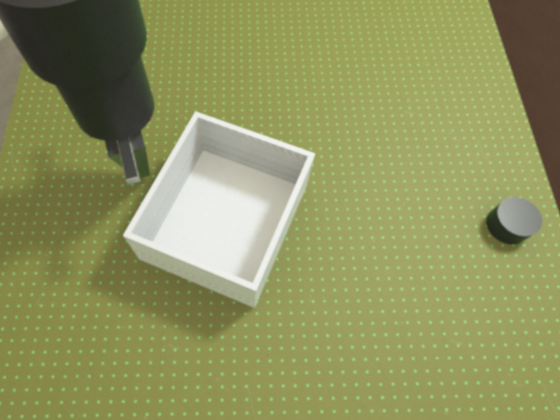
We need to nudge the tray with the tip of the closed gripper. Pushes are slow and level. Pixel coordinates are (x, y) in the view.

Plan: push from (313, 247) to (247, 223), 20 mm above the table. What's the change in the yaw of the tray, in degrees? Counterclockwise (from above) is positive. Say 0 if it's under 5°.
0
